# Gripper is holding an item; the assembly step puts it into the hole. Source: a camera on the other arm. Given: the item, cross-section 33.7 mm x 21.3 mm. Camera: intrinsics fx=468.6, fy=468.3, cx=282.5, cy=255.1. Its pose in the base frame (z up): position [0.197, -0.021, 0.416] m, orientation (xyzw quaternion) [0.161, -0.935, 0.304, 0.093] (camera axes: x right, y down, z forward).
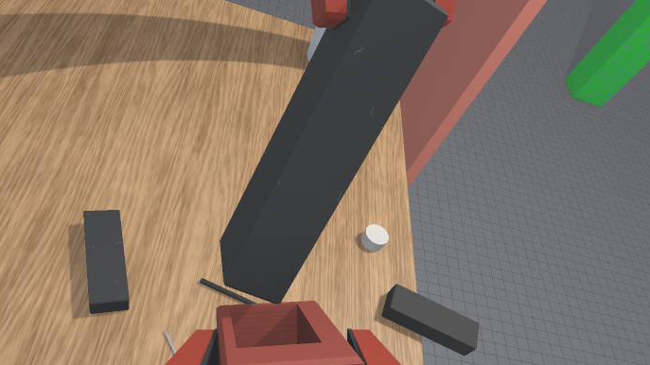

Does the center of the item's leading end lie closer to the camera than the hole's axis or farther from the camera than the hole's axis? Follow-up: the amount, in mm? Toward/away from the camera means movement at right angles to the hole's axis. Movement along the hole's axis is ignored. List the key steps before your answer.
Tip at [246, 273], hole at [270, 323]
Gap along the axis ≈ 12.6 mm
Pushed straight in, it lands at [246, 305]
Its miss has a component of 18.2 px farther from the camera
Scale that way ≈ 0.93 px/mm
Offset = 18.2 / 0.93 = 19.6 mm
Answer: 19.6 mm farther

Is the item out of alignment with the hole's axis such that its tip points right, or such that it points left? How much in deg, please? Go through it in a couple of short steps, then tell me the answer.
Tip at [246, 273]
50 mm back along its center line: [311, 152]
If it were straight, that would be at [244, 134]
The difference has a component of 65.9 px right
At about 2.92 px/mm, that's 65.9 / 2.92 = 22.6 mm
Its tail end leans asin(22.6 / 50) = 27° that way, so its tip points left
Answer: 27 deg left

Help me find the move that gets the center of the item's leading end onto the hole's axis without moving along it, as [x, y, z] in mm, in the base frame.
[-8.9, 12.0, 15.4]

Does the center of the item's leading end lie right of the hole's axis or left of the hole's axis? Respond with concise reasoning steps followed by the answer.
Tip at [246, 273], hole at [270, 323]
Gap along the axis ≈ 12.6 mm
Pushed straight in, it lands at [246, 305]
Its miss has a component of 23.6 px left
Scale that way ≈ 2.8 px/mm
Offset = 23.6 / 2.8 = 8.4 mm
Answer: Left

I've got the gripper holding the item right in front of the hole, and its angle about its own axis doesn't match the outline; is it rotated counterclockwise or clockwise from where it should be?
It's rotated 3° counterclockwise from where it should be.

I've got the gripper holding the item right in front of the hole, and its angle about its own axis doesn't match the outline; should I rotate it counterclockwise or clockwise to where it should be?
Rotate it 3° clockwise.

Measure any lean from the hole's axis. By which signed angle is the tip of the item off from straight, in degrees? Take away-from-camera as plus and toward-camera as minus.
+12°

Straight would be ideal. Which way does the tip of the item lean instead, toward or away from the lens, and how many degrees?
Away from the lens, 12°

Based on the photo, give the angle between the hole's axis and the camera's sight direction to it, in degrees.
70

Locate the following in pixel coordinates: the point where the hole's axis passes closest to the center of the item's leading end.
[270, 287]

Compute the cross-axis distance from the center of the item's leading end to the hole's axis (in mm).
21.4
